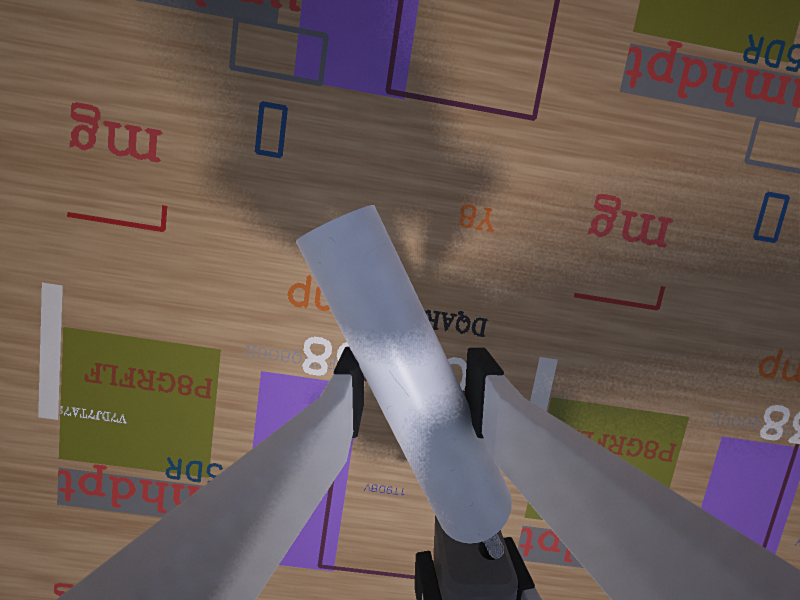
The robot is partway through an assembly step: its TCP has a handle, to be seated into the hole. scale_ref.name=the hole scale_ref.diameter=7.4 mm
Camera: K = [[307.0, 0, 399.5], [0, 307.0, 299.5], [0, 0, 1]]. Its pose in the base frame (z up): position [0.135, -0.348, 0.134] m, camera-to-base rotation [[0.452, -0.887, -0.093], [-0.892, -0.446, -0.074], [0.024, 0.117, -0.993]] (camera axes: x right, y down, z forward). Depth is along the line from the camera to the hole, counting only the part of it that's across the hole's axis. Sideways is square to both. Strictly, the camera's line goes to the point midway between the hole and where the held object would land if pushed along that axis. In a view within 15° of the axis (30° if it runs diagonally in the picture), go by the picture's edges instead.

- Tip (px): (496, 550)
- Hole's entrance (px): (488, 549)
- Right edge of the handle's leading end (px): (504, 551)
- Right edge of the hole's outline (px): (498, 553)
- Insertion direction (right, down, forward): [-0.01, 0.98, 0.20]
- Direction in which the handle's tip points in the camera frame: [0.42, 0.88, 0.21]
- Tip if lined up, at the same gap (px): (488, 545)
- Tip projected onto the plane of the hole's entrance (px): (496, 554)
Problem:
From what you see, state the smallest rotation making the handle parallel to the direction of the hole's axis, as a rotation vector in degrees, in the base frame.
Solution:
[1, 2, -25]
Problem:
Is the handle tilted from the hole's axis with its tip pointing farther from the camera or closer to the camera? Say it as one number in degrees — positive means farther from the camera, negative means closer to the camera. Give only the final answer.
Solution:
11
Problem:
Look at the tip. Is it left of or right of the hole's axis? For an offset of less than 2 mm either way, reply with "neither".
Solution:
Right
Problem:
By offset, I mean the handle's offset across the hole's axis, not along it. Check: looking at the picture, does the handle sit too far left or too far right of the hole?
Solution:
Too far right
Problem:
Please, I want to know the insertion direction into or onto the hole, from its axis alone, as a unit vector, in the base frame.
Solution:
[-0.89, -0.44, -0.09]
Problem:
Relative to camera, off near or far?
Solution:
Near
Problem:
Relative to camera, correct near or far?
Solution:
Far
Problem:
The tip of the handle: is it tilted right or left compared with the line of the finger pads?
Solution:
Right
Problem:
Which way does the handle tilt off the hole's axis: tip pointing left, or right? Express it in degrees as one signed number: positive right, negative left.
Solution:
23
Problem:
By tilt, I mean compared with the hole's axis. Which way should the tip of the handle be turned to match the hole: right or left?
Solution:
Left
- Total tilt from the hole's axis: 25°
